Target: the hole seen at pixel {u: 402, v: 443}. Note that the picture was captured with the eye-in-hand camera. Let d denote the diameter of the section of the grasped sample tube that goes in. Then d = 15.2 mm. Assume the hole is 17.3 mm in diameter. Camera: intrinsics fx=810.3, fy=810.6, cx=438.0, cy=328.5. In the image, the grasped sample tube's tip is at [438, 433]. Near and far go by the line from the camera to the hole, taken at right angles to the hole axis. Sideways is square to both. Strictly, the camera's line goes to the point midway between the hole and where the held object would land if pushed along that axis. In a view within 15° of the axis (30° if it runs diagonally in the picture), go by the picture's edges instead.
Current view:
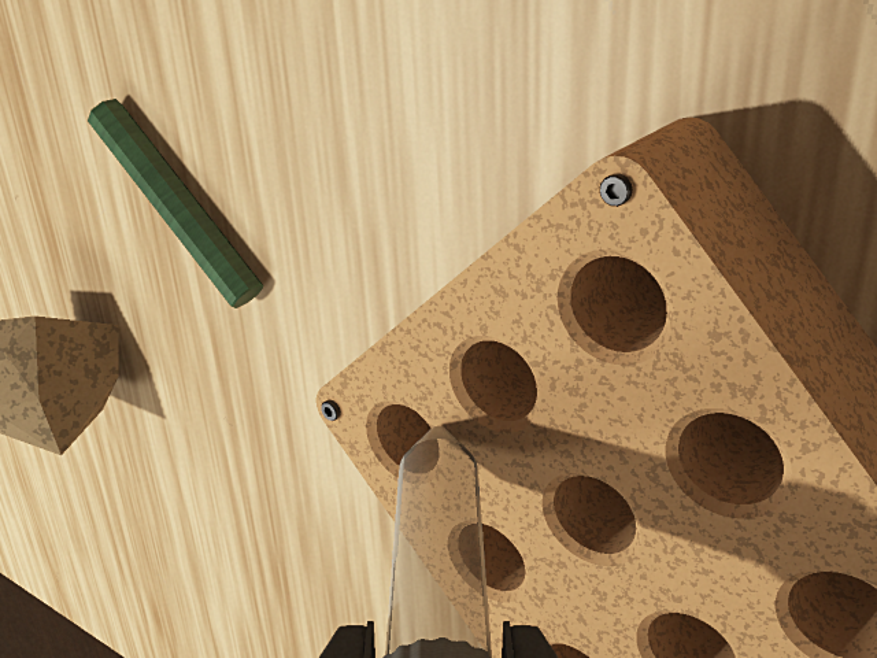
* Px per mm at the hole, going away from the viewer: 3.0
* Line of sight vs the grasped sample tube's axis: 33°
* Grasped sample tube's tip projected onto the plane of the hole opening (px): [441, 430]
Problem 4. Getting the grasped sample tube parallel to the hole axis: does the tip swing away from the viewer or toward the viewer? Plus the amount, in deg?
Toward, 25°
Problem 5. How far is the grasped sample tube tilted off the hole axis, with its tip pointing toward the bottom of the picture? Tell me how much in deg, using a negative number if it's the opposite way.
-24
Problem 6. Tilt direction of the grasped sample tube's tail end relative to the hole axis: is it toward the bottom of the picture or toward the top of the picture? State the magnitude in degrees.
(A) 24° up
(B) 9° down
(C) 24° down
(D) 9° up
C
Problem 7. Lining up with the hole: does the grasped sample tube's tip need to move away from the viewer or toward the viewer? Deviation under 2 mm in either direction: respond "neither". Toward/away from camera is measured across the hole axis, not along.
Away
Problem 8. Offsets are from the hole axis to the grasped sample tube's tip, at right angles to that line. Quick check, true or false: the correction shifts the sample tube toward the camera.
False
